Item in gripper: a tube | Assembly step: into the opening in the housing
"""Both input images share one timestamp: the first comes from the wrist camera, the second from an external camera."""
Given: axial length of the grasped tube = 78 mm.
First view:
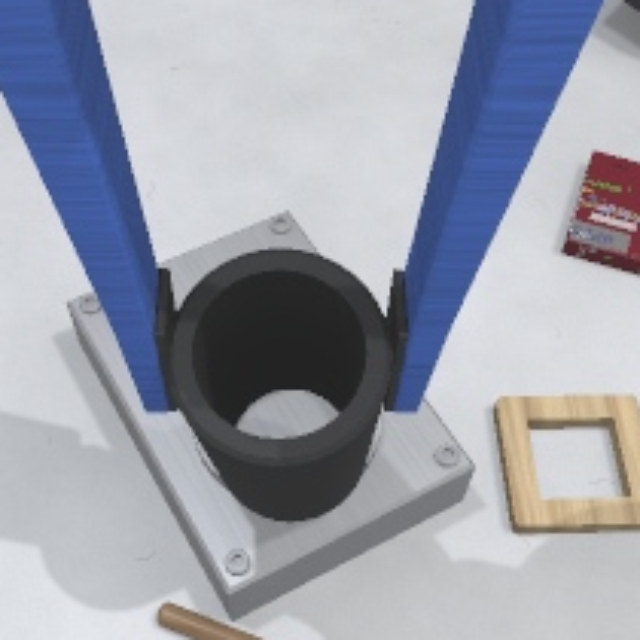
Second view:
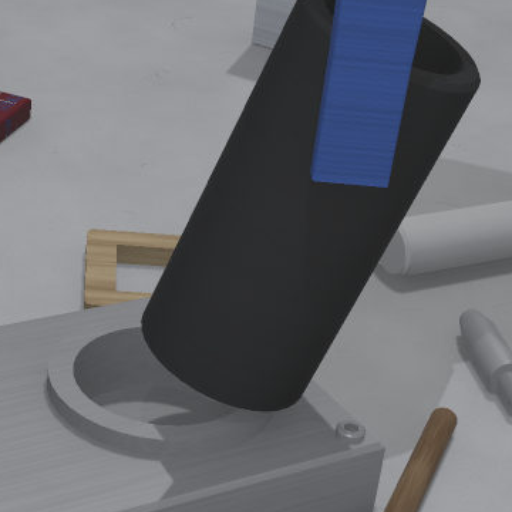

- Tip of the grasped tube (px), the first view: (291, 446)
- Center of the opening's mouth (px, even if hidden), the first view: (286, 416)
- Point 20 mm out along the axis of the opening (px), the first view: (287, 373)
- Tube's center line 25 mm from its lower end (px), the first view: (288, 423)
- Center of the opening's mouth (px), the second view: (164, 373)
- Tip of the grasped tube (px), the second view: (223, 351)
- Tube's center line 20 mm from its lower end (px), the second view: (263, 276)
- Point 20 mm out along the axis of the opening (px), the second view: (172, 291)
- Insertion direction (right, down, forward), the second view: [-0.12, 0.85, 0.52]
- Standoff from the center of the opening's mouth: 6 mm
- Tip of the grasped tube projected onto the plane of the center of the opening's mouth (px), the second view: (220, 375)
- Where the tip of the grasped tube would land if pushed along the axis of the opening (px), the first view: (291, 457)
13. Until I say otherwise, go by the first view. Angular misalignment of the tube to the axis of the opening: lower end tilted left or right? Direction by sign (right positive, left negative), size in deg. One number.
+2
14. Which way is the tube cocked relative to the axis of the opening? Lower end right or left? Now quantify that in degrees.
2° right
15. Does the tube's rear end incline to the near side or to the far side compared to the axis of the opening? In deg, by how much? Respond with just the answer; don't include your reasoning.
18° to the near side
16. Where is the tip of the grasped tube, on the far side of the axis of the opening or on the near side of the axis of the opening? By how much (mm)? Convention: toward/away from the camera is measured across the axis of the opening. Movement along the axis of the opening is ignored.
12 mm to the near side
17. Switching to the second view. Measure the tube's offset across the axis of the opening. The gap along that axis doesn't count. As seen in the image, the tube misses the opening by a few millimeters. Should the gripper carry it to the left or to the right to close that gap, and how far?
To the left, 12 mm
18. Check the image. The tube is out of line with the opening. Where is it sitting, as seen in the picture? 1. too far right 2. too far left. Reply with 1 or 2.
1
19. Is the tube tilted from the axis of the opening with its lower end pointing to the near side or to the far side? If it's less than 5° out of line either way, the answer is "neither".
neither
